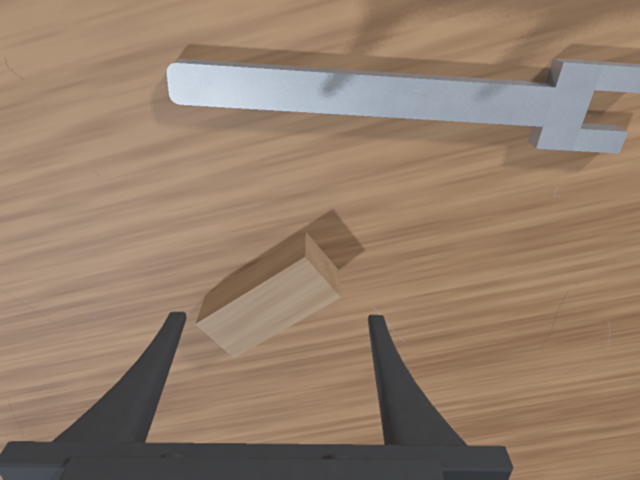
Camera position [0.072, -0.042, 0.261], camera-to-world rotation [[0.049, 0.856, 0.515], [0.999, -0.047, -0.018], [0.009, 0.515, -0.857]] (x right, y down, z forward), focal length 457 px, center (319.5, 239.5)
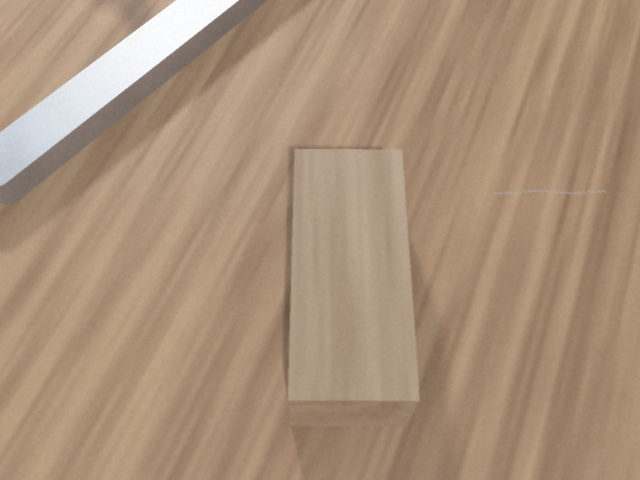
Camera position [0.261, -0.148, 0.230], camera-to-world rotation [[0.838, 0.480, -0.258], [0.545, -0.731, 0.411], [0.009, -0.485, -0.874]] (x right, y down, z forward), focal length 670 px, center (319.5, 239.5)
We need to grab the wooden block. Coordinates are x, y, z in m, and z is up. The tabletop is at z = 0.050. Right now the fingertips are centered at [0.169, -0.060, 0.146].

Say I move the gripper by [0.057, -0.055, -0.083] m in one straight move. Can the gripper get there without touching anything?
No
